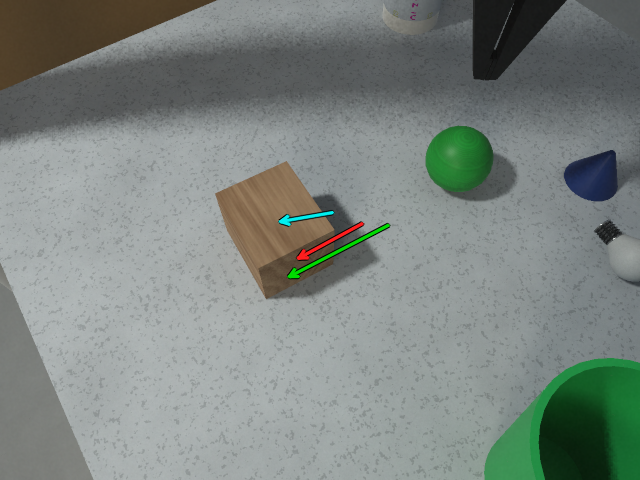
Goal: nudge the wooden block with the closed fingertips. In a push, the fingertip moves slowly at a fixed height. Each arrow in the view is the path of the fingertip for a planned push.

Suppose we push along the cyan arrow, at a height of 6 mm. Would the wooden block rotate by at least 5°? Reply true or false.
true
